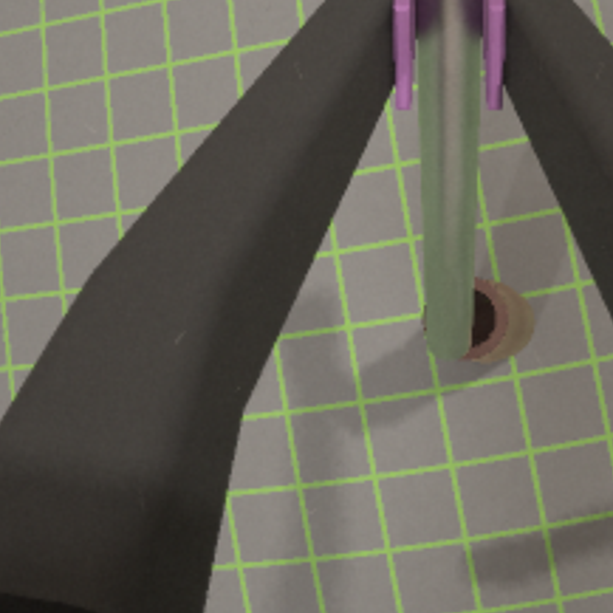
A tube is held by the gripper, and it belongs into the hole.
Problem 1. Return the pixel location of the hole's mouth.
(465, 317)

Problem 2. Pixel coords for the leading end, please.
(449, 340)

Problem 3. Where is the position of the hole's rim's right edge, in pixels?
(496, 317)

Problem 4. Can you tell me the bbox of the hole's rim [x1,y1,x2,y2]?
[434, 287, 495, 348]

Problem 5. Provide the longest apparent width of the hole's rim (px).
62

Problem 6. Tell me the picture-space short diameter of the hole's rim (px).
60

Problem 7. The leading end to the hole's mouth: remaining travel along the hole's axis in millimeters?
Can't tell exactly from nearly end-on: about 0 to 25 mm. A side view would settle it.

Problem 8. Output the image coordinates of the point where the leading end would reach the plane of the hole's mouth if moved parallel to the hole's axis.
(456, 340)

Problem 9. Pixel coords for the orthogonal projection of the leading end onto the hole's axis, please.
(458, 316)

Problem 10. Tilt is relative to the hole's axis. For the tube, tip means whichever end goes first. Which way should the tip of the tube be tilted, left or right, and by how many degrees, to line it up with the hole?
Right, 6 degrees

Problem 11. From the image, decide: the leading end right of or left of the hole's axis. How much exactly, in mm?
2 mm left

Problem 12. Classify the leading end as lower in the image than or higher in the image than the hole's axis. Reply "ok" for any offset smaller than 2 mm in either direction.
lower

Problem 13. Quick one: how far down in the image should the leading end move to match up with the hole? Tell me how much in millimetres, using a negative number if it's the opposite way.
-5

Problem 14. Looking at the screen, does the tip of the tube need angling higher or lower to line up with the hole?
Higher

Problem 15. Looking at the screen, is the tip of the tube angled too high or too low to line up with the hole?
Too low
